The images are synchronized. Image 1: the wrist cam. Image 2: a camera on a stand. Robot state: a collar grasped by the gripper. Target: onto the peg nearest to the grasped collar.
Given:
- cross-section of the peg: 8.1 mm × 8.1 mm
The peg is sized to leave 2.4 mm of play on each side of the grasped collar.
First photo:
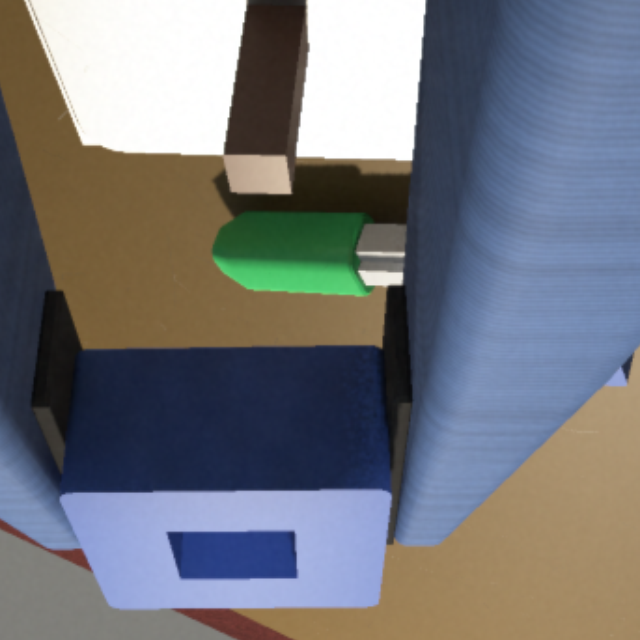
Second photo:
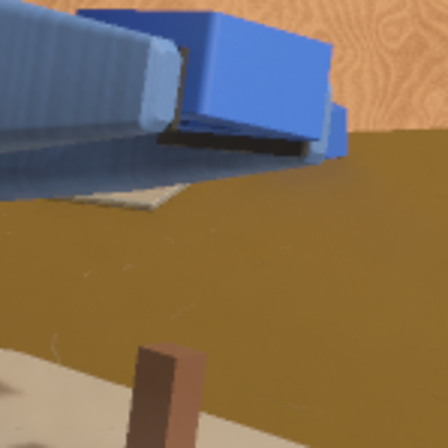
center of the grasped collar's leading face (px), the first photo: [238, 421]
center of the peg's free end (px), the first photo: [257, 174]
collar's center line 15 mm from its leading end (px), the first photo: [235, 545]
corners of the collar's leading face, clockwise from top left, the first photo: [72, 347], [385, 342], [373, 482], [120, 485]
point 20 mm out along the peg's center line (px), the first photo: [239, 308]
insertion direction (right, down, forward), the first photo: [0.11, -0.91, 0.41]
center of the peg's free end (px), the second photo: [173, 349]
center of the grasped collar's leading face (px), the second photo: [192, 123]
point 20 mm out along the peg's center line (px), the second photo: [188, 229]
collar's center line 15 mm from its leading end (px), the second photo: [203, 34]
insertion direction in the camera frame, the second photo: [-0.13, 0.99, 0.04]
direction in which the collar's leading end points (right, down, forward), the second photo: [-0.13, 0.99, -0.10]
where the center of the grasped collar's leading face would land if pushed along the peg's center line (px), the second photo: [163, 342]
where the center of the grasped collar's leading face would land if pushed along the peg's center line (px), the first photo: [274, 155]

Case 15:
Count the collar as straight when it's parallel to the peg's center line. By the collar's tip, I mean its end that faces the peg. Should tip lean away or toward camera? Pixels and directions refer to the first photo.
toward

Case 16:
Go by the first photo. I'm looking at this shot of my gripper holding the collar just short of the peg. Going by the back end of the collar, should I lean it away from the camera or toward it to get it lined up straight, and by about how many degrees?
Away from the camera, 6°

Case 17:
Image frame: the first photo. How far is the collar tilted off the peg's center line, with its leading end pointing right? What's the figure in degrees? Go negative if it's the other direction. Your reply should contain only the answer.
-5

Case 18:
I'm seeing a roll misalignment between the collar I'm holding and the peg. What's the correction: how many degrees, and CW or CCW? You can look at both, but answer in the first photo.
4° CCW

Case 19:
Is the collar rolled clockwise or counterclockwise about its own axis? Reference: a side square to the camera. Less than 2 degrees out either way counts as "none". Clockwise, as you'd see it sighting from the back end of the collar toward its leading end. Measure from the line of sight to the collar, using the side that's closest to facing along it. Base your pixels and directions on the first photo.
counterclockwise

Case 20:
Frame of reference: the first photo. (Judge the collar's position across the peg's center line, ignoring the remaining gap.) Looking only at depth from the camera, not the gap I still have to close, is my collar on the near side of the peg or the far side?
It's on the near side.

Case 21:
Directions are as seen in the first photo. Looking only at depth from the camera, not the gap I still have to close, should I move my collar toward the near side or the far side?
Toward the far side.
